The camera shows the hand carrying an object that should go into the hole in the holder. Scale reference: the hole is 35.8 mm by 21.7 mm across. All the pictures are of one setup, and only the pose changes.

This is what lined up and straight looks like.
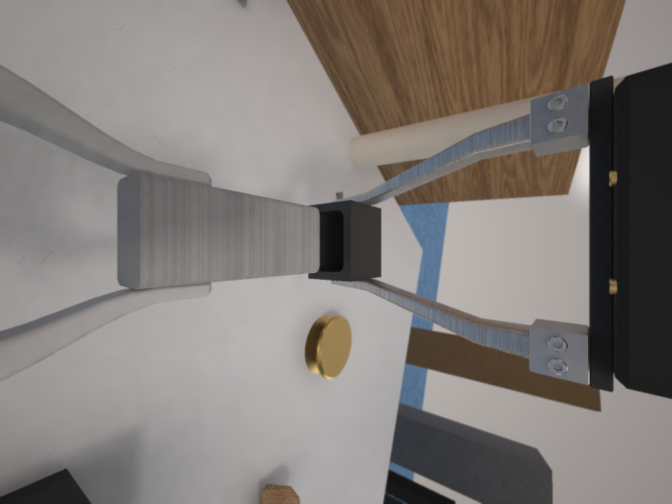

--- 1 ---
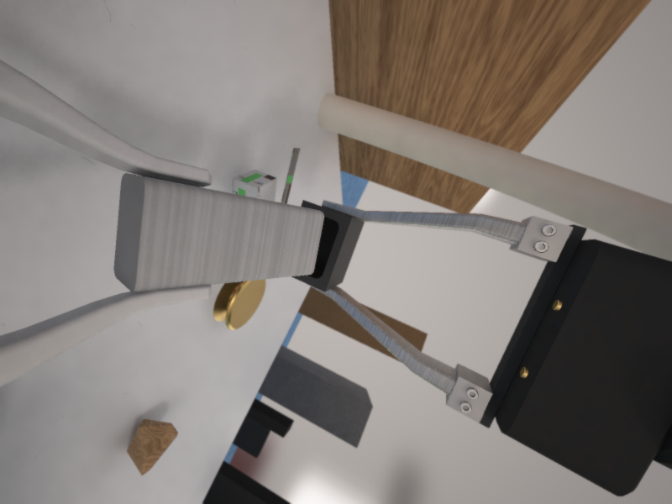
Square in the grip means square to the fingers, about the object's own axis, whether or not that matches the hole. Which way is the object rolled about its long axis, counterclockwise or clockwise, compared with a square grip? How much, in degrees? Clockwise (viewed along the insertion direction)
14° clockwise
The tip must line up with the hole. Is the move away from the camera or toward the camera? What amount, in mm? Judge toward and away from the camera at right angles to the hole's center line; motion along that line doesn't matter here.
1 mm away
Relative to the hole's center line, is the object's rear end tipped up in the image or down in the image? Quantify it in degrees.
3° up
